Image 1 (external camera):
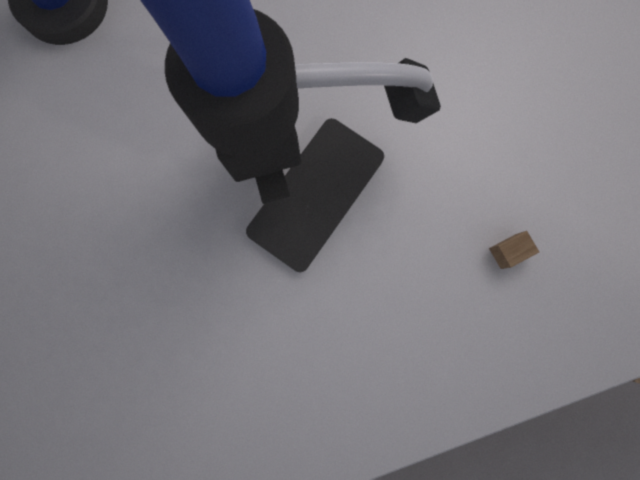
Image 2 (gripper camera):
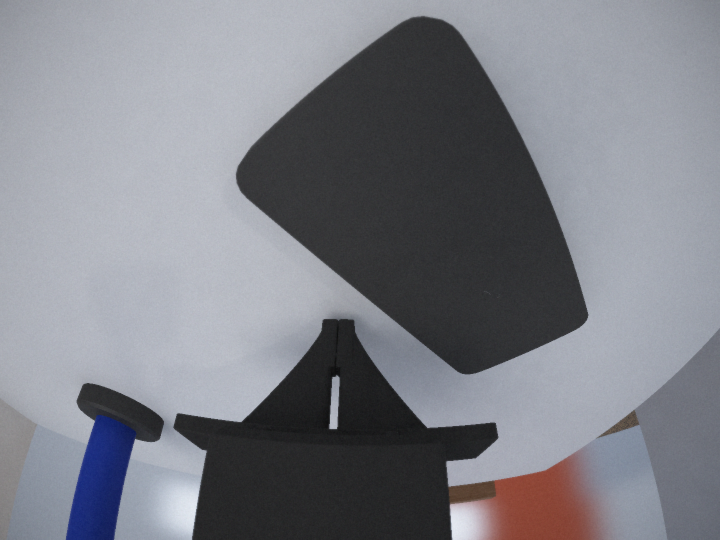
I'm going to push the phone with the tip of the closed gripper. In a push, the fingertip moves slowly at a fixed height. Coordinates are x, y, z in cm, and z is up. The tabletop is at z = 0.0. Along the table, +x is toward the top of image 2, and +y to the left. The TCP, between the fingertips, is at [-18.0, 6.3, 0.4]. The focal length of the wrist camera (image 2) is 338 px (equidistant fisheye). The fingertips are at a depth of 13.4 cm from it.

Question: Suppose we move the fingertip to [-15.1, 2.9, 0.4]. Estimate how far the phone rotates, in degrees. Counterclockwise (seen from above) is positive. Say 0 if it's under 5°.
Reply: 0

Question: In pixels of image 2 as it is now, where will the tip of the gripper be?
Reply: [436, 274]

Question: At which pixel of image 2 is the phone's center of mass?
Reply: [463, 260]
